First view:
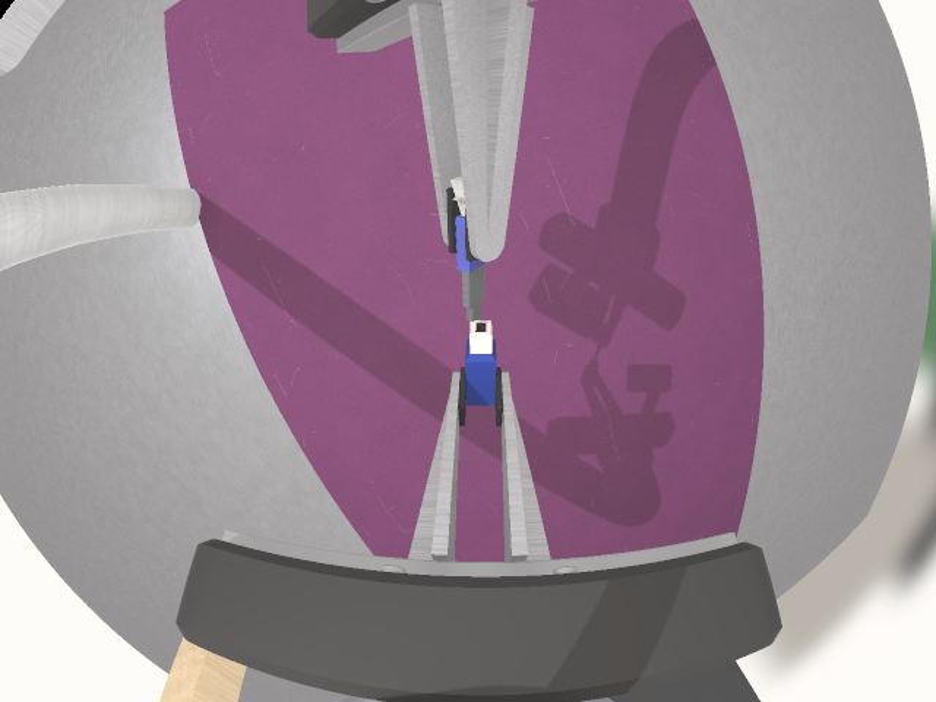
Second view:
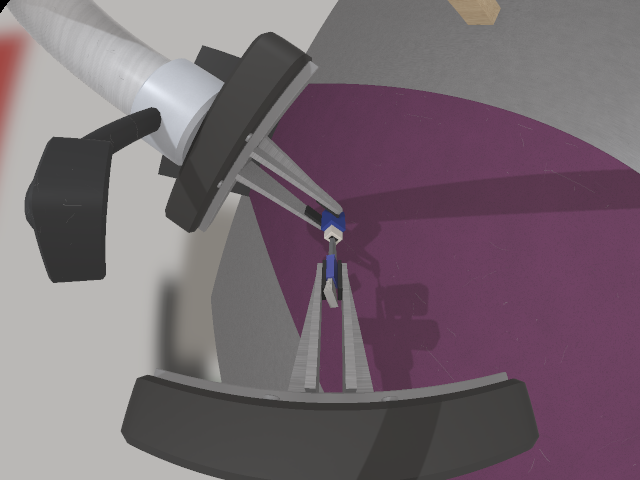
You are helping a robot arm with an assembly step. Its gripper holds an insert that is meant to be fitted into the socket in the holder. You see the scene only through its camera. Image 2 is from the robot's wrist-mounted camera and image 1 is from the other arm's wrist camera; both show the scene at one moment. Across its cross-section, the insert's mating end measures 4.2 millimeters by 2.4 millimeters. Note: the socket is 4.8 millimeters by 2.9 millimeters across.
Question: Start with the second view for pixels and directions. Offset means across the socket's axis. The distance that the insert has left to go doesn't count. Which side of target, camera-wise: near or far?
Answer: Near.
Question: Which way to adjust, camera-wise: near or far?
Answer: Far.
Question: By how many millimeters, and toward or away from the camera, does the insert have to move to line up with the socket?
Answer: 3 mm away from the camera.
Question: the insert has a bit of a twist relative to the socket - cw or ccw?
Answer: cw
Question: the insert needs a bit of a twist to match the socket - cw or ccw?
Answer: ccw
